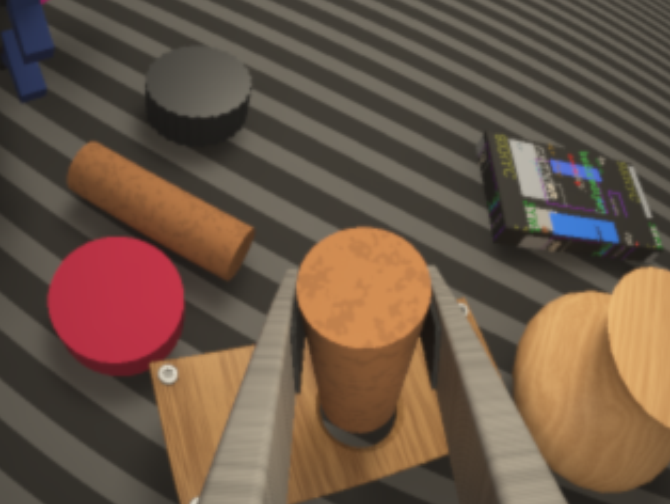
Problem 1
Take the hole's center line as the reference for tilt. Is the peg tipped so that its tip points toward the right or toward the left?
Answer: Its tip points toward the right.
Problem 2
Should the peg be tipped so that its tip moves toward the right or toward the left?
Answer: Its tip should move toward the left.
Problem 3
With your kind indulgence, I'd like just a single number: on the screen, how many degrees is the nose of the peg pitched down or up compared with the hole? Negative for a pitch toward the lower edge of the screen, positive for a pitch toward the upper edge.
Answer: +3°
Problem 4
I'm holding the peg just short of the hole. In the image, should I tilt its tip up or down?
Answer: Down
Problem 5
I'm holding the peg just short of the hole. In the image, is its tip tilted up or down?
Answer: Up
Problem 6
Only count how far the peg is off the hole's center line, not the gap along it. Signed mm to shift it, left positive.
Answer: -2 mm
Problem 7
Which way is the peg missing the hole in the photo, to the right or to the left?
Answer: It's missing it to the left.
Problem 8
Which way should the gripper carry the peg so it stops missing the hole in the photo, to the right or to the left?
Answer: It should carry it to the right.
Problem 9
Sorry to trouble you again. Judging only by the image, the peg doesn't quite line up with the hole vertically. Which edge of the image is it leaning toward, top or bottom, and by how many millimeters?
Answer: Top, 3 mm
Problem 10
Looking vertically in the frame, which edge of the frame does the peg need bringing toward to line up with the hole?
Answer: The bottom edge
